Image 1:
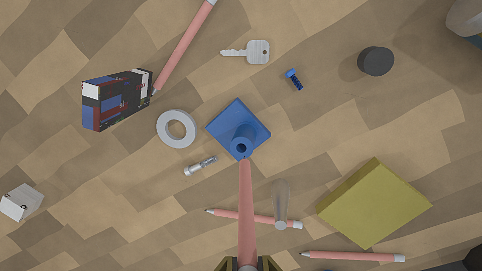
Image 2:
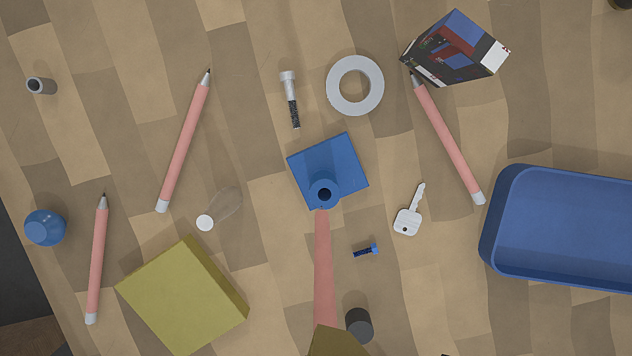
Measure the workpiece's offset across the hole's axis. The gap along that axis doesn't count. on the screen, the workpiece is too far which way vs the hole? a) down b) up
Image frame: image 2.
a
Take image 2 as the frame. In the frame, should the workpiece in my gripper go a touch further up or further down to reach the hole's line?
up
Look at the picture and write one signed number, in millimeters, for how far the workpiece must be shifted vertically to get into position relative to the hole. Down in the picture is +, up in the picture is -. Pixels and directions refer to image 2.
-4.5 mm
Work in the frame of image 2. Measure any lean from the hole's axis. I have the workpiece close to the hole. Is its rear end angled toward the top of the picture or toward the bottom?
Bottom
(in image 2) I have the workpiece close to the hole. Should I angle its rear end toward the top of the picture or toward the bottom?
Top
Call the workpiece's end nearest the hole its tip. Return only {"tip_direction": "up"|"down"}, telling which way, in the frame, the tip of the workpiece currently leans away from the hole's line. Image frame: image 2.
{"tip_direction": "up"}
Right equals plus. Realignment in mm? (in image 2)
2.4 mm
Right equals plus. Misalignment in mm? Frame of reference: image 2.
-2.4 mm
